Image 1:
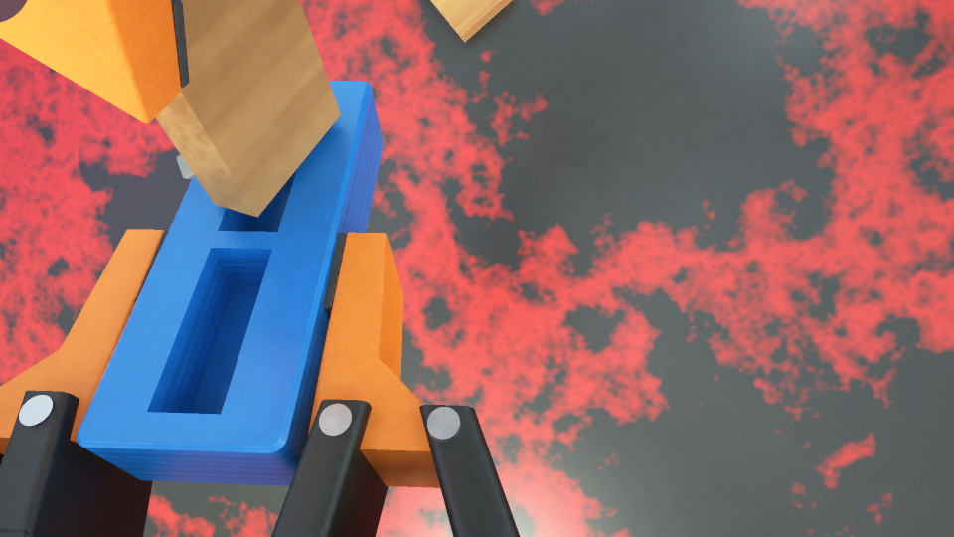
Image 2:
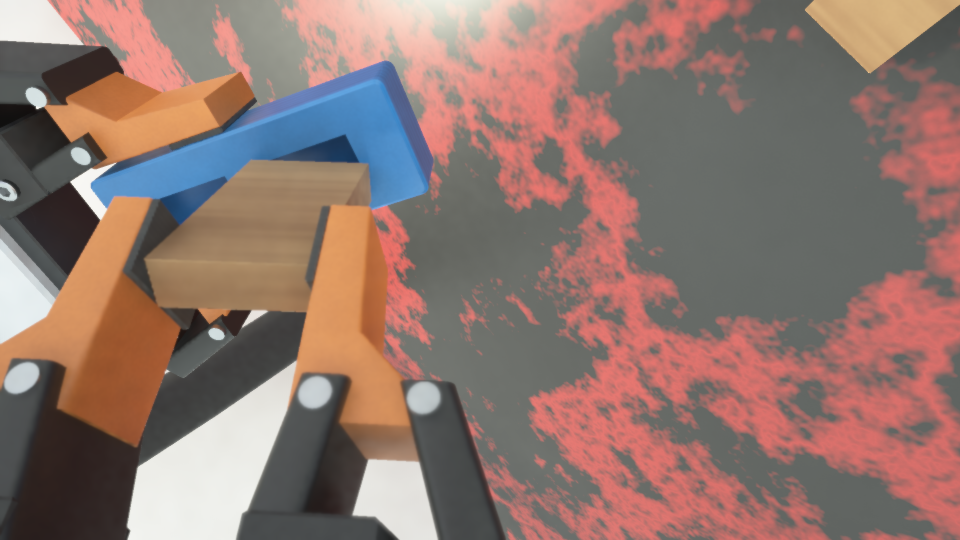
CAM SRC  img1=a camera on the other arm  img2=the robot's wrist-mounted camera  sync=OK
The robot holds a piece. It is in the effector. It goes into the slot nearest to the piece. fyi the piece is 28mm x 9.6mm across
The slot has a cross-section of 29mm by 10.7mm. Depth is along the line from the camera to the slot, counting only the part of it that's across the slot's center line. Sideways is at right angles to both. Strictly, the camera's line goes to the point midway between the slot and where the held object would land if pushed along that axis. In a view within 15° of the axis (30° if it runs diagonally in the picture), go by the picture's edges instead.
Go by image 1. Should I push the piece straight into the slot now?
No. Swing the piece's rear end 3° to the right and 2° toward the viewer, pivoting on its tip. Roll it 21° anticlockwise, as seen from its rear end. Shift the piece 3.0 mm to the left and 0.7 mm toward the viewer. Then guide it straight in.
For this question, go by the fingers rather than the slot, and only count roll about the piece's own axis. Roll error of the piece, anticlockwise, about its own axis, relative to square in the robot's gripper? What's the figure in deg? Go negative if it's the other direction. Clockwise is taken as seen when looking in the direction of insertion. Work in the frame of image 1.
0
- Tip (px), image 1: [281, 158]
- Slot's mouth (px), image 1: [268, 170]
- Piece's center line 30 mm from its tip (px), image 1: [207, 9]
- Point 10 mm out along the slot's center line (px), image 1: [250, 129]
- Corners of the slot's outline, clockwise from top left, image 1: [261, 118], [313, 118], [277, 231], [217, 230]
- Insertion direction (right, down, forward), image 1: [0.03, 0.59, 0.81]
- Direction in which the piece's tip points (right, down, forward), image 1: [0.10, 0.59, 0.80]
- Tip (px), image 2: [312, 180]
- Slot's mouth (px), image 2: [301, 172]
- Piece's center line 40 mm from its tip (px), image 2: [252, 260]
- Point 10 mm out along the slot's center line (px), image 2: [289, 190]
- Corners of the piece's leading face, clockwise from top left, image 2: [251, 159], [368, 163], [371, 200], [258, 196]
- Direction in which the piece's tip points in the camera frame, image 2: [0.02, -0.48, 0.87]
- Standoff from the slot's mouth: 1.1 mm
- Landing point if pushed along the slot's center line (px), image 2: [313, 178]
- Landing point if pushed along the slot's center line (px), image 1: [283, 162]
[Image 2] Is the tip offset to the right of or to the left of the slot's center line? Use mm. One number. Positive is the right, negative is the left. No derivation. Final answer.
3.1
